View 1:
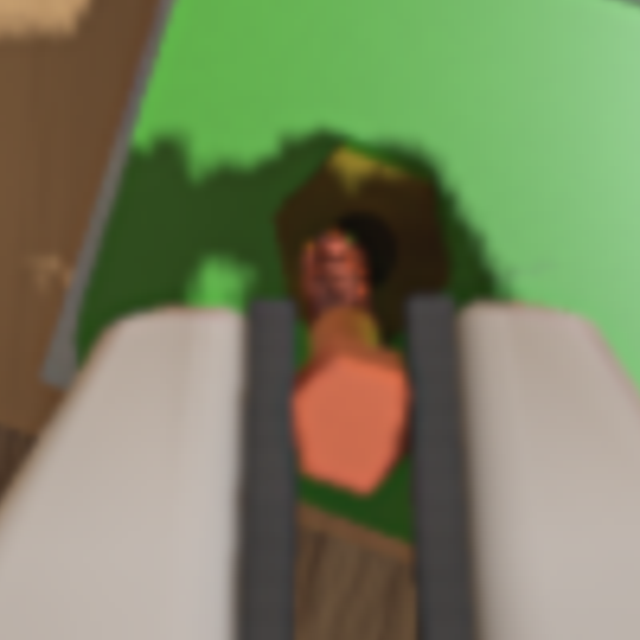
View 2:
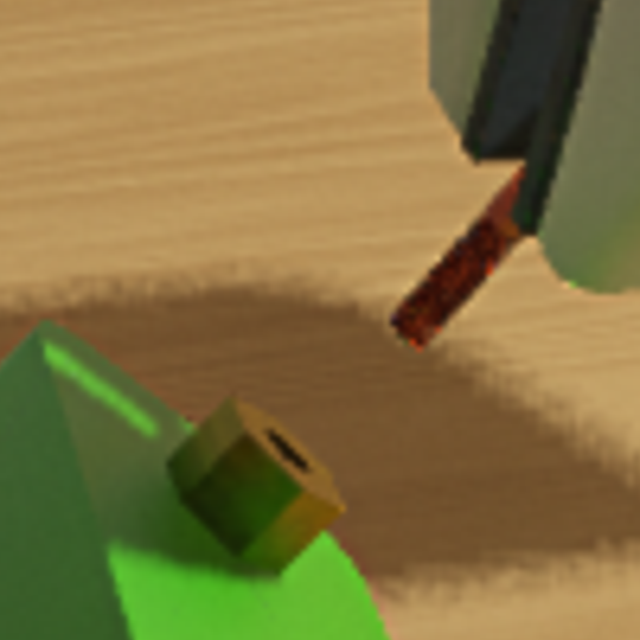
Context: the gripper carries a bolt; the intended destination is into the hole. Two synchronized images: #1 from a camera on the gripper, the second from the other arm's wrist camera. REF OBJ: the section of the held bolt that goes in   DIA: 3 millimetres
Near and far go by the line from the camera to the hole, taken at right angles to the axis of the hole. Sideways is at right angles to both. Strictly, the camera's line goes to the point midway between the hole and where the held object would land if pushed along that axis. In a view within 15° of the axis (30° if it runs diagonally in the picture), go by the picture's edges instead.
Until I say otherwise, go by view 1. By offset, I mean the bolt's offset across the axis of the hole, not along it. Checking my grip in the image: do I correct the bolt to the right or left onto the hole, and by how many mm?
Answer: Right, 0.6 mm

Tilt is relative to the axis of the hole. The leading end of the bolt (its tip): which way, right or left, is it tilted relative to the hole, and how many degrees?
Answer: Left, 7°

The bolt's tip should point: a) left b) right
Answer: b

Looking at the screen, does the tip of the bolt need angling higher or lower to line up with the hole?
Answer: Lower

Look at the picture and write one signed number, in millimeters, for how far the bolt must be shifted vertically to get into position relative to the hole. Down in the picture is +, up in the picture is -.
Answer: +0.8 mm

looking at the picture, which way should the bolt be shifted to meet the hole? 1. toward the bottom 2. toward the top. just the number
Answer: 1

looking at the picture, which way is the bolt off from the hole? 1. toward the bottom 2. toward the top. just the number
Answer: 2
